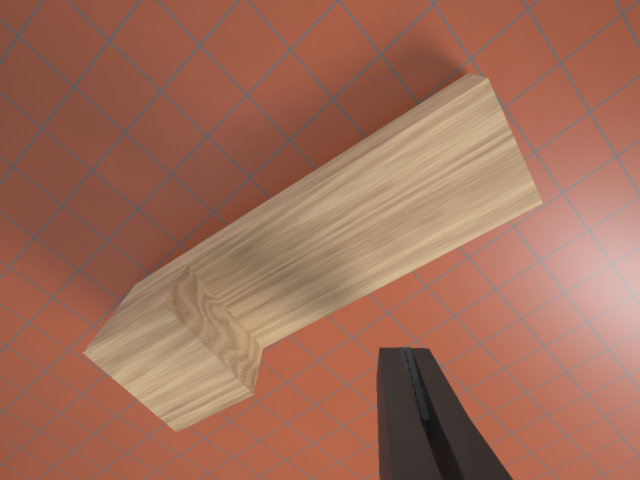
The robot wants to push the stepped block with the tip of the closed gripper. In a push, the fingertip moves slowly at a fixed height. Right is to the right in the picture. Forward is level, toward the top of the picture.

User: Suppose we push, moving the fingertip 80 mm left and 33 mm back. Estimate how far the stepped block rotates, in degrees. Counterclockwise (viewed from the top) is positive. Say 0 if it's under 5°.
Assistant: 0

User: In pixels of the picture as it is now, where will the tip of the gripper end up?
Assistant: [166, 430]

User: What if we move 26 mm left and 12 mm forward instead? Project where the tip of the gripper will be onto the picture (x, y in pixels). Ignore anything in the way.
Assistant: [318, 330]

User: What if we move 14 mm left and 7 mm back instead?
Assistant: [356, 377]
